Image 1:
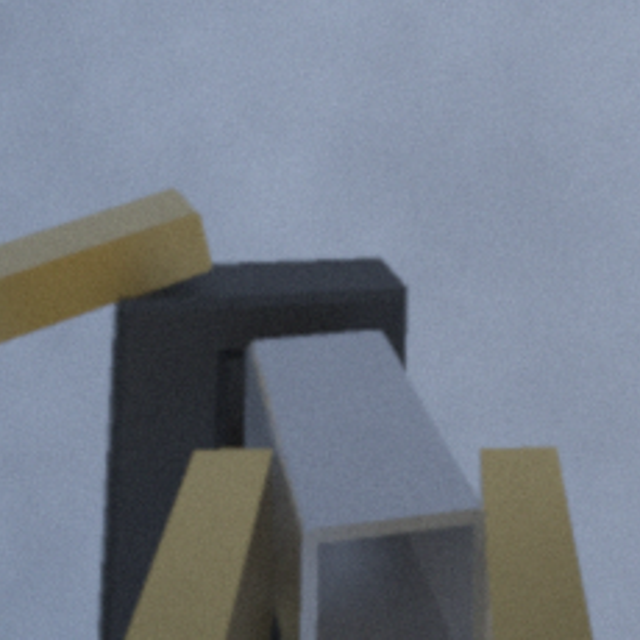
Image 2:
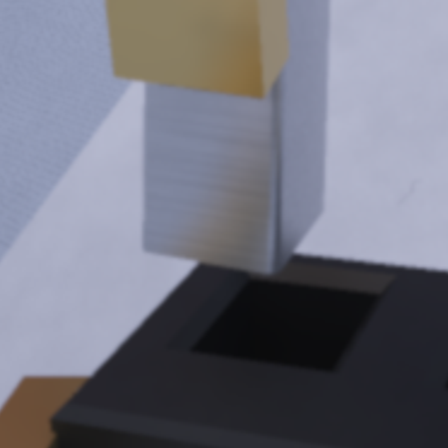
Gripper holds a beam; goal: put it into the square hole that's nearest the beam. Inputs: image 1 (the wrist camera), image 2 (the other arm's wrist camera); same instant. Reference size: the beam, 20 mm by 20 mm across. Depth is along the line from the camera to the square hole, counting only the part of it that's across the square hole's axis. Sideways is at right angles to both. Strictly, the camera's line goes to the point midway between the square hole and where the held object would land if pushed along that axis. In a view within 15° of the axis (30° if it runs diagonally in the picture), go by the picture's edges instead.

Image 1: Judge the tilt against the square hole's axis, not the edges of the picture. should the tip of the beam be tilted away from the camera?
yes
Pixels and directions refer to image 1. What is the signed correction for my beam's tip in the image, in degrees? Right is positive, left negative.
-2°
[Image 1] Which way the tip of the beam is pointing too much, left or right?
It points too much to the right.
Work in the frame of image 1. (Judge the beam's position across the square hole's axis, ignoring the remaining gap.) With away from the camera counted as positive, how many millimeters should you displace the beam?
6.3 mm
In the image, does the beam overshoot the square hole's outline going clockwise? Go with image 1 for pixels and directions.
No.
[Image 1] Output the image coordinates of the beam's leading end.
[316, 406]
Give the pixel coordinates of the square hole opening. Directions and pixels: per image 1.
[297, 431]
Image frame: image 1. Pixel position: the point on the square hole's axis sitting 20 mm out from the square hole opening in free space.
[320, 486]
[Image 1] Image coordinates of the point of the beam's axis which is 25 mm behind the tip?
[349, 493]
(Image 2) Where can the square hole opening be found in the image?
[286, 309]
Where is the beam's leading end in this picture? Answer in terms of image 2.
[236, 228]
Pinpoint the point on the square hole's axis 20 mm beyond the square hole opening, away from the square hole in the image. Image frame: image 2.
[280, 173]
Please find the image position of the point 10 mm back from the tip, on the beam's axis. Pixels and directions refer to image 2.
[238, 160]
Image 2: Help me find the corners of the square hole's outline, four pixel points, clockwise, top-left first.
[249, 265], [379, 280], [328, 362], [184, 341]
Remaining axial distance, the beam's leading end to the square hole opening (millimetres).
10.9 mm
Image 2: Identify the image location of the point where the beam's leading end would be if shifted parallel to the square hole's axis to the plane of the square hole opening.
[240, 301]
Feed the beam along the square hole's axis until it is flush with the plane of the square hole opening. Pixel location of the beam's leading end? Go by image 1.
[303, 380]
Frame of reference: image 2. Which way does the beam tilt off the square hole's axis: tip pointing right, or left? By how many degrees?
left, 4°
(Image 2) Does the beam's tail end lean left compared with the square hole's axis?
no
